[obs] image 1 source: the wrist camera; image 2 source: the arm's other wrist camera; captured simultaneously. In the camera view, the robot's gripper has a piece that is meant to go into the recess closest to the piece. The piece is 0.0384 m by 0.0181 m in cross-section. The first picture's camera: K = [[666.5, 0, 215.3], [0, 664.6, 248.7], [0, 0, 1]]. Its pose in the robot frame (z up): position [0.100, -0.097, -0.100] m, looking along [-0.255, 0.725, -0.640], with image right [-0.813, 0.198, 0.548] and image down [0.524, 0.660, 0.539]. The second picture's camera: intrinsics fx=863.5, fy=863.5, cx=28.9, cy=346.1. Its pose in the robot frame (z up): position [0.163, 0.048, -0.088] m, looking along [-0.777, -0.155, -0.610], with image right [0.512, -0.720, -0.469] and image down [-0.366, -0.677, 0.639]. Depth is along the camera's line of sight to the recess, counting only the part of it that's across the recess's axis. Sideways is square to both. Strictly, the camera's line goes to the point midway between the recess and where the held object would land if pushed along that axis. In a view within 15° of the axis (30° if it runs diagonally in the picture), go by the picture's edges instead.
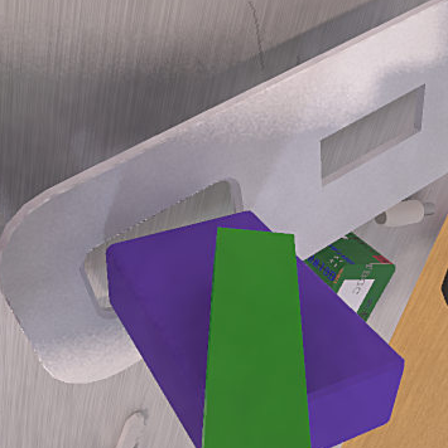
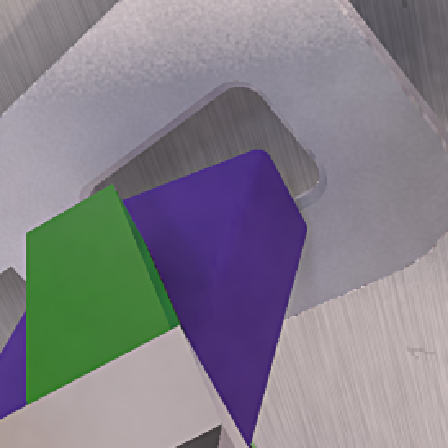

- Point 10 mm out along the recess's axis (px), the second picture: [171, 224]
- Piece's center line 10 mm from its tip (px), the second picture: [173, 256]
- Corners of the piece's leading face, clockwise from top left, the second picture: [81, 218], [262, 149], [304, 228], [125, 284]
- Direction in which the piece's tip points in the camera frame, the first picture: [-0.46, -0.53, 0.72]
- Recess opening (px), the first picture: [169, 249]
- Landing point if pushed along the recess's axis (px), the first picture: [168, 241]

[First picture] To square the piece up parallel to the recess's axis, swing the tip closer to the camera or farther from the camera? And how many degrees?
6° closer

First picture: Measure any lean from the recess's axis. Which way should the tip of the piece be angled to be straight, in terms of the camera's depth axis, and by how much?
Toward the camera, 6°
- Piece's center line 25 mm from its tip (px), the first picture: [229, 316]
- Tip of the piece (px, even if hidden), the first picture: [181, 255]
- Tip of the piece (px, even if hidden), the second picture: [187, 223]

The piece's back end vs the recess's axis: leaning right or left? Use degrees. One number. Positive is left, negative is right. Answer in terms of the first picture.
3

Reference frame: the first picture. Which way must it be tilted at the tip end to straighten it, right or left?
left

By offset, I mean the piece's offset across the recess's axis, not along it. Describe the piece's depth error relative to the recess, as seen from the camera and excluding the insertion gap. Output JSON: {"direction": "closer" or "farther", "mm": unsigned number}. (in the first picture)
{"direction": "closer", "mm": 2.3}

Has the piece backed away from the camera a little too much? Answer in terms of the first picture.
No
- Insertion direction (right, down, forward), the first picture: [-0.55, -0.54, 0.64]
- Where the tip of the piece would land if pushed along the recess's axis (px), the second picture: [199, 204]
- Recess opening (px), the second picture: [191, 193]
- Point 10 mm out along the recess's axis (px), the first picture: [190, 271]

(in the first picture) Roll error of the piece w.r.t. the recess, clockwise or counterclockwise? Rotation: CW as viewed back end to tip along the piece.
Clockwise
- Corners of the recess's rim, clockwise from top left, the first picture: [81, 259], [233, 177], [243, 240], [106, 319]

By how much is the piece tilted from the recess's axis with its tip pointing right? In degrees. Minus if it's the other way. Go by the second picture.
-6

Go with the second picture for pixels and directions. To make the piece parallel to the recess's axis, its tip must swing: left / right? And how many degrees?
6° right
